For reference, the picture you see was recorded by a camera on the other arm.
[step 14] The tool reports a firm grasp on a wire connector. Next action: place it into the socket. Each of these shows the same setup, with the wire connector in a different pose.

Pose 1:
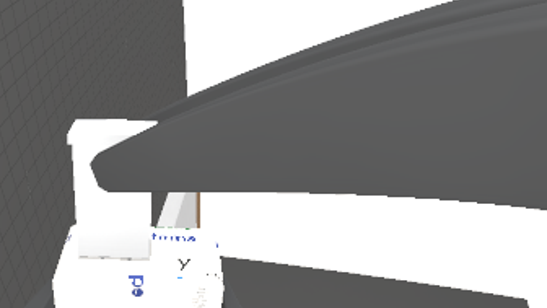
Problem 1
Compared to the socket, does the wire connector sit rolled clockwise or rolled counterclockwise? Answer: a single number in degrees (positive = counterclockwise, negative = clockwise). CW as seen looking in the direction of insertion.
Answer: 0
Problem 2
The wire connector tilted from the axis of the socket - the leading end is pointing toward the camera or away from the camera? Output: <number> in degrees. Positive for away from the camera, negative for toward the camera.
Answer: 0
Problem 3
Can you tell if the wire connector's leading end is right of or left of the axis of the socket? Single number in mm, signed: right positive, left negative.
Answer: -0.1
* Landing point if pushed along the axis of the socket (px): [115, 248]

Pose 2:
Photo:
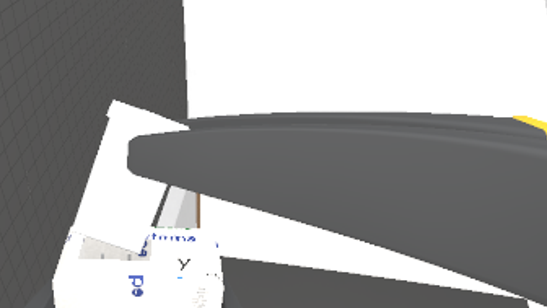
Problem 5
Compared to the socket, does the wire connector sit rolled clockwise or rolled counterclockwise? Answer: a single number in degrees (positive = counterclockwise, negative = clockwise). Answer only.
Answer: 0
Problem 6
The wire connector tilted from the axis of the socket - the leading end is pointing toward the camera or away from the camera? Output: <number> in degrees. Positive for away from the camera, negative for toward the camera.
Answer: -6
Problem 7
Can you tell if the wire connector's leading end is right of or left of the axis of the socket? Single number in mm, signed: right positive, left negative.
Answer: -1.8
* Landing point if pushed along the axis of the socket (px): [107, 247]

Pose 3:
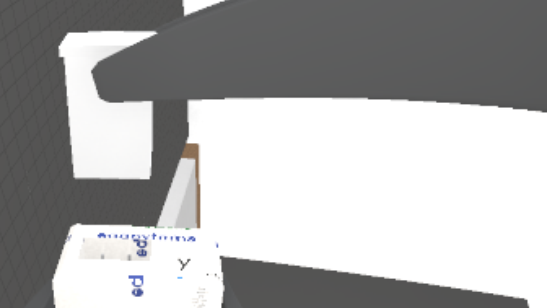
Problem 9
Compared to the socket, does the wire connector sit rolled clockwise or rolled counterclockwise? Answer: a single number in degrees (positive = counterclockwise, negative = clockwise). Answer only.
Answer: 0
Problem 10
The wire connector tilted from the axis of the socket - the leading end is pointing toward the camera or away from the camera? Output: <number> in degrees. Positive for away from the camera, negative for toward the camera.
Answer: +8
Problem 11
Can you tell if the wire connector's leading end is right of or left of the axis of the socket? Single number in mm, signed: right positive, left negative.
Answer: -0.1
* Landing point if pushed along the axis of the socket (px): [115, 245]

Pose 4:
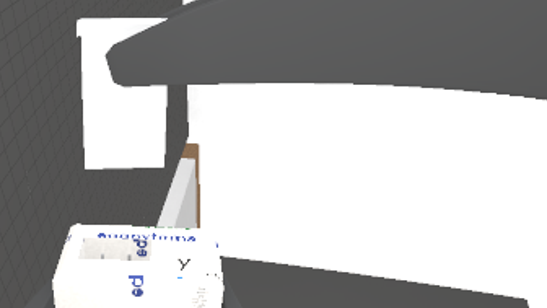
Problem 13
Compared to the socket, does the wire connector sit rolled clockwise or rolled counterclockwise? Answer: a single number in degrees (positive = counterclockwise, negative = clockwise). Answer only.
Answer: +8
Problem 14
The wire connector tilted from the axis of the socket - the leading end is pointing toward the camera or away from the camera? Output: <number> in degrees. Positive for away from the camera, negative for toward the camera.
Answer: 0
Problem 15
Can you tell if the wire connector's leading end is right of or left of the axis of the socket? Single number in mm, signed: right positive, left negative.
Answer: +1.8
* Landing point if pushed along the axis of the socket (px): [124, 251]

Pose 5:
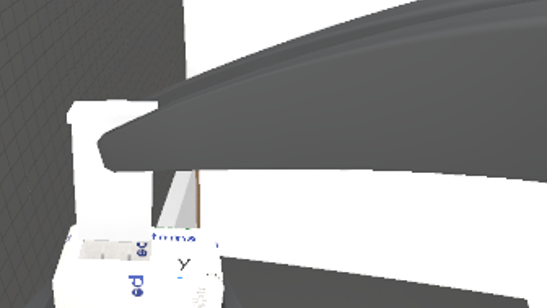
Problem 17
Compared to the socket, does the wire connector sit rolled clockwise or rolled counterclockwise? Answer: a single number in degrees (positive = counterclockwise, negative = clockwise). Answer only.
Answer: 0
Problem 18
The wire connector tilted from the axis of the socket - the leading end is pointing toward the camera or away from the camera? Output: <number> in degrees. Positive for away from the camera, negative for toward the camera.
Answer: 0
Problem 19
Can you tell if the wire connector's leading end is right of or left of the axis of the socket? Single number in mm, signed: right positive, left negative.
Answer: 0.0
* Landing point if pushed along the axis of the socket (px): [115, 248]

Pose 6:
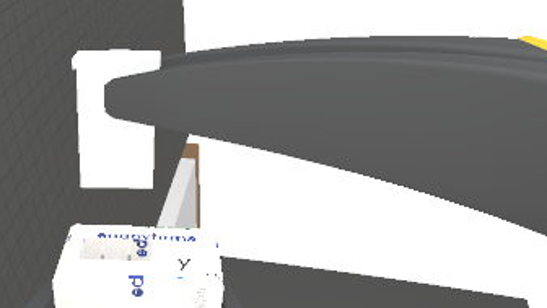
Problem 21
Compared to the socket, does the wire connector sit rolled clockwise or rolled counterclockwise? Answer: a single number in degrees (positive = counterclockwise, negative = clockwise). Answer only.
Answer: +1
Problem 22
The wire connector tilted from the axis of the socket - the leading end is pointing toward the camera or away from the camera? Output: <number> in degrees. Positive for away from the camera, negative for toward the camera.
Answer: 0
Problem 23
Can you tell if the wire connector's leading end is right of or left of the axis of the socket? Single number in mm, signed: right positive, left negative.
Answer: +0.7
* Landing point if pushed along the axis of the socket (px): [118, 235]

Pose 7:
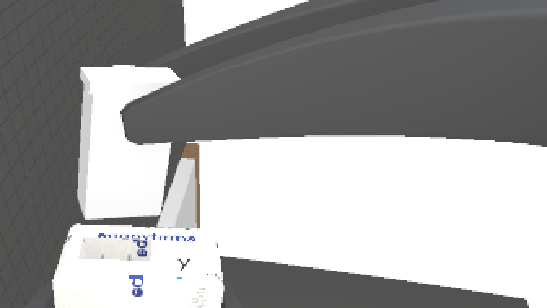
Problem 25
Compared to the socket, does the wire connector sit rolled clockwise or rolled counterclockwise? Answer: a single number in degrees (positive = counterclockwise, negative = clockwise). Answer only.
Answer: +19
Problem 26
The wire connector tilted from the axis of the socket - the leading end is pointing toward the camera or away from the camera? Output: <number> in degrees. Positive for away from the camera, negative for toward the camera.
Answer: +5
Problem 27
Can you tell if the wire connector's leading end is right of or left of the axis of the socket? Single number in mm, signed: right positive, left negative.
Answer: +0.6
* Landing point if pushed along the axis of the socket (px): [118, 259]

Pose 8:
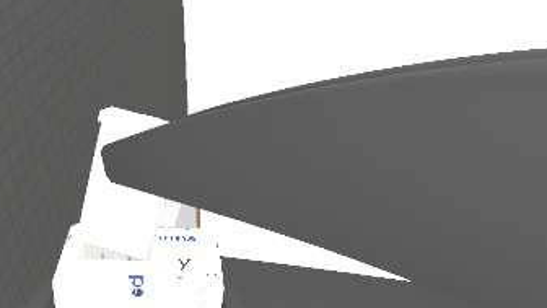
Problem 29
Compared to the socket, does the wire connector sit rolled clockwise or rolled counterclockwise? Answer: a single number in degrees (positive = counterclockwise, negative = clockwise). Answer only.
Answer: -9
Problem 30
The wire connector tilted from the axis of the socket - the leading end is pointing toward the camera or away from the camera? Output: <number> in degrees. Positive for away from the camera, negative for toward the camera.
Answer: -8
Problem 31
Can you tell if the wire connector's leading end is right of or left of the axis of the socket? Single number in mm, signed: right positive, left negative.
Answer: -0.1
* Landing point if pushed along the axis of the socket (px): [115, 253]
